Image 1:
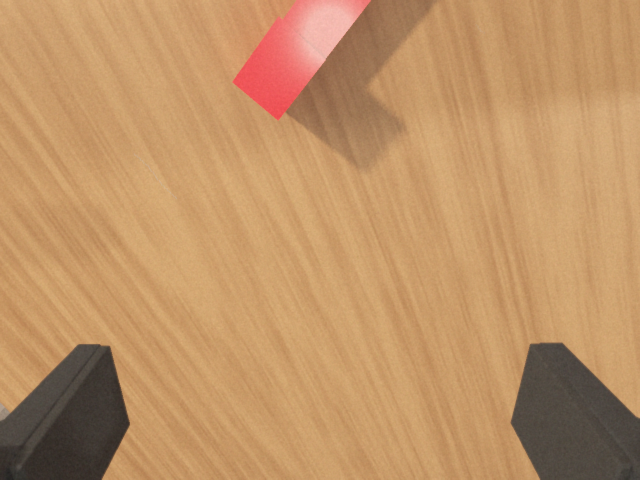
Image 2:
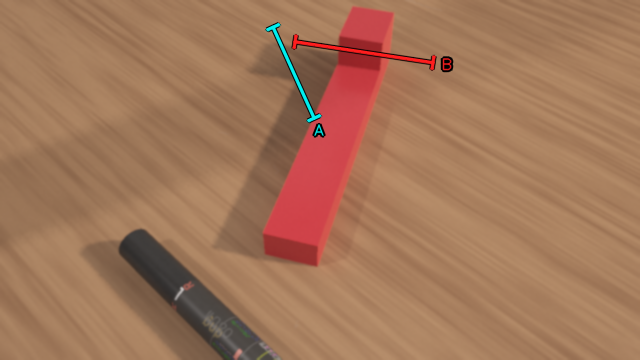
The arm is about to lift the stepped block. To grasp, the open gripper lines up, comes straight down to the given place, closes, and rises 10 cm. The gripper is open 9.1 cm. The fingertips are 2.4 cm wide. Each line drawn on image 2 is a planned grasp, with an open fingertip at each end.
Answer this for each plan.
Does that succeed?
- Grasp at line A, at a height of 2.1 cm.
No.
